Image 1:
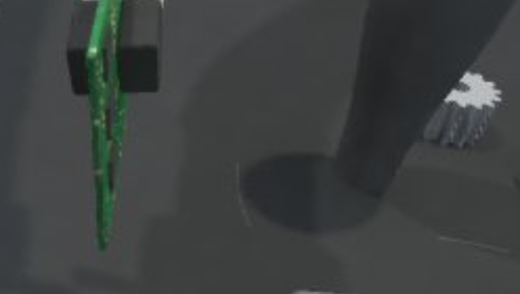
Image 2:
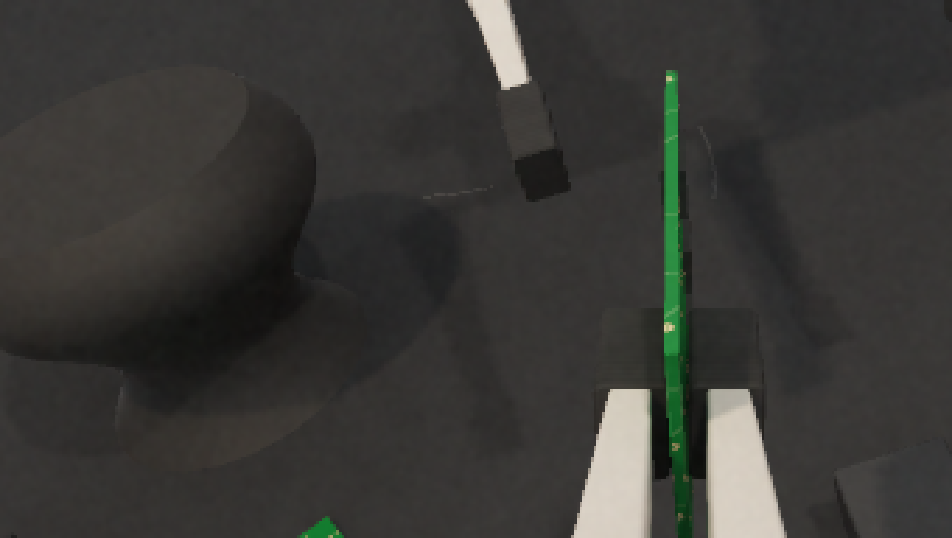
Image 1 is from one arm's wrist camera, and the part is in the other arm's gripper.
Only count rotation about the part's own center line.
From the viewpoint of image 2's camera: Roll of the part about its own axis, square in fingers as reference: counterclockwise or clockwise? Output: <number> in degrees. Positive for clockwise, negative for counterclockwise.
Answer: -2
